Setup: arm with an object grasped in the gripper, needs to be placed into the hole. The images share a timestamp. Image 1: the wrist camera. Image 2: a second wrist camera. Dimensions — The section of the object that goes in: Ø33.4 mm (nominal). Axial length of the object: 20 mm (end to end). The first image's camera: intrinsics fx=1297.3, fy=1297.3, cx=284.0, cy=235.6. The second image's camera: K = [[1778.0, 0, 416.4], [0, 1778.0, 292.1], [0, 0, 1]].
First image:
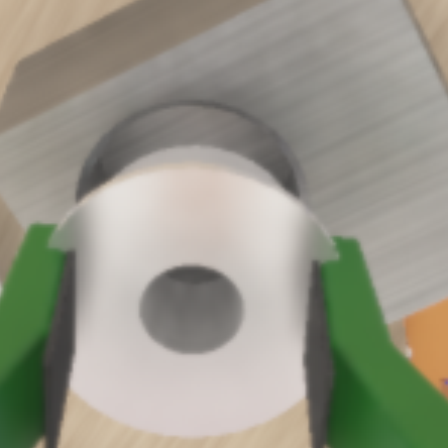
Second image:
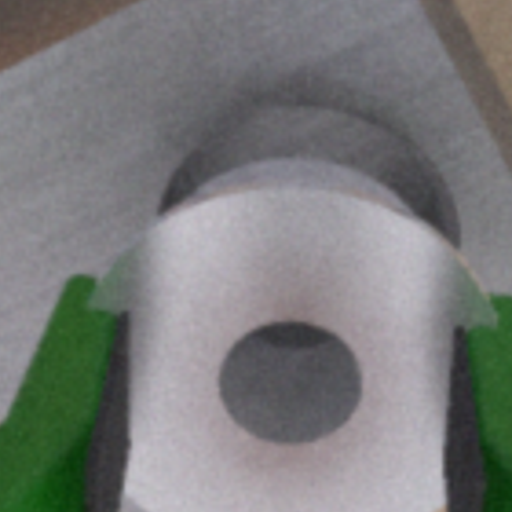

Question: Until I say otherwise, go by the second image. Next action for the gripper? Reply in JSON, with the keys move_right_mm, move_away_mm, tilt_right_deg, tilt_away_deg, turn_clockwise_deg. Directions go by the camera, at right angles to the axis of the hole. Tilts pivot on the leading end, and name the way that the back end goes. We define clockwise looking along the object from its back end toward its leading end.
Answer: {"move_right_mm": 0.6, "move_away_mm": 0.2, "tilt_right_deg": 0, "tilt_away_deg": 0, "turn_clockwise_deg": 0}
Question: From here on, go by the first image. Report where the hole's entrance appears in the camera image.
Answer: (193, 209)
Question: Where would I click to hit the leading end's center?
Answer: (195, 242)
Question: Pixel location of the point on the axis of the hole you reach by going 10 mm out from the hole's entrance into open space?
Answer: (191, 237)
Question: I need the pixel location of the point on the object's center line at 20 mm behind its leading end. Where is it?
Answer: (192, 308)
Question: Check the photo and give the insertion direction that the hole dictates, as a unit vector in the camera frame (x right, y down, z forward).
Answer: [-0.03, -0.47, 0.88]
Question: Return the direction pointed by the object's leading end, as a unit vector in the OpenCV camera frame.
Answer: [-0.04, -0.47, 0.88]
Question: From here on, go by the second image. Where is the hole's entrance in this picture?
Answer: (301, 248)
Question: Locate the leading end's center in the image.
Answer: (294, 291)
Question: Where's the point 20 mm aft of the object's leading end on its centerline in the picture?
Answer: (290, 381)
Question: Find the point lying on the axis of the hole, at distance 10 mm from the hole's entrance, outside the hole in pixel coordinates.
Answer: (299, 287)
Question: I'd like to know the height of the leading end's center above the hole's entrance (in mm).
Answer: 11.3 mm
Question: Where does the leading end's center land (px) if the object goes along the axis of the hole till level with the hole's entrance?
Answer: (296, 247)
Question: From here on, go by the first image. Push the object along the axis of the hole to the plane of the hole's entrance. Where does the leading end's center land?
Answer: (196, 210)
